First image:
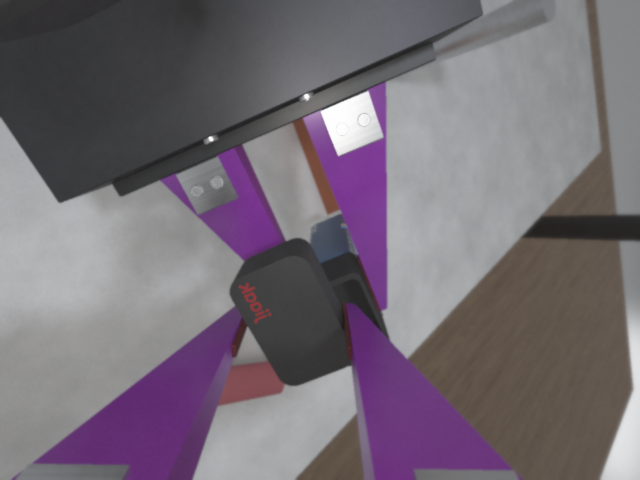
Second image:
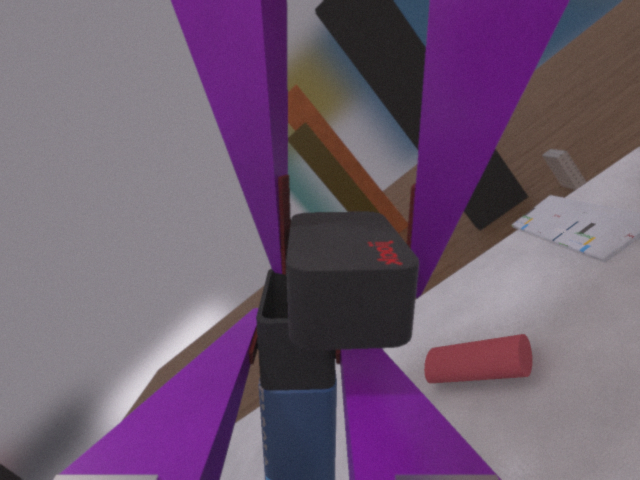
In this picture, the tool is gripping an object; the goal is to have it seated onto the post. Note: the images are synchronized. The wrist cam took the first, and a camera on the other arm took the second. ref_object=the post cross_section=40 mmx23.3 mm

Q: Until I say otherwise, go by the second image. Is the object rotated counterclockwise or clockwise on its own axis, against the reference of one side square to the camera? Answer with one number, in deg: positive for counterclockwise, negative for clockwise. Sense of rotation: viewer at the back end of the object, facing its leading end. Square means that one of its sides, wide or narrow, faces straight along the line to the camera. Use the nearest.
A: 6
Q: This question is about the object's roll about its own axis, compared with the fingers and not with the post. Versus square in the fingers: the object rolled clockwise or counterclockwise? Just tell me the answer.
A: counterclockwise
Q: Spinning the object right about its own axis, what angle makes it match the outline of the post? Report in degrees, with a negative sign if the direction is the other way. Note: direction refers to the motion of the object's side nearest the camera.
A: 0
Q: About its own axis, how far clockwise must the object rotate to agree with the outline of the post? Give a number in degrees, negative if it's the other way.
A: 0
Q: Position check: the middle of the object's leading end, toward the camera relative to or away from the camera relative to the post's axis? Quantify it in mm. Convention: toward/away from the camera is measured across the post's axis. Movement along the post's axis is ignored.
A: toward, 21.9 mm
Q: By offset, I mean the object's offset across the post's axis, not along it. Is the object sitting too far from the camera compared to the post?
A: No
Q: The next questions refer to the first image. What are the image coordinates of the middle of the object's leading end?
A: x=297, y=298
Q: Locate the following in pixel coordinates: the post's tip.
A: x=350, y=322
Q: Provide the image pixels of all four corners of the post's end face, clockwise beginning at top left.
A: x=303, y=292, x=358, y=270, x=394, y=349, x=343, y=368
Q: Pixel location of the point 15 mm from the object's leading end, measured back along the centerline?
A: x=294, y=319
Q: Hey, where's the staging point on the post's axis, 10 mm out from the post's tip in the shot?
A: x=352, y=336
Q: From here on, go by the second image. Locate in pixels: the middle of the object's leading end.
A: x=342, y=299
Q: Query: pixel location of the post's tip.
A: x=297, y=290
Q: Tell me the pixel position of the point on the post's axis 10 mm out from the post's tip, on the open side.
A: x=297, y=262
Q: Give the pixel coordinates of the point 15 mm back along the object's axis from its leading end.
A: x=343, y=246
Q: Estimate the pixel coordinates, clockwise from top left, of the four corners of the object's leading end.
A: x=293, y=267, x=377, y=265, x=418, y=348, x=288, y=352
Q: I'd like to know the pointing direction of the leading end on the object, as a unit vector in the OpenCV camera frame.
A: [0.00, 0.94, 0.33]
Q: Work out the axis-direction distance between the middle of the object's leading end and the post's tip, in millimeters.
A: 8.5 mm
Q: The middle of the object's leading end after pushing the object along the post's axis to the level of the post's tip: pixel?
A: x=342, y=326
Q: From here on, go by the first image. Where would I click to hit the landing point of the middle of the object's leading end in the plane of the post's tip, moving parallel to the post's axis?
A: x=298, y=288
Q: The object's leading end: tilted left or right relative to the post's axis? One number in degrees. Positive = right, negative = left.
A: 0
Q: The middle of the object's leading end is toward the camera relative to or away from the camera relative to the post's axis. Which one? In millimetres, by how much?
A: toward, 15.5 mm
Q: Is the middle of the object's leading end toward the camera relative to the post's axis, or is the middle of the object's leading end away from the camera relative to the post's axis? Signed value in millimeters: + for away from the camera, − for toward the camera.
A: -15.5
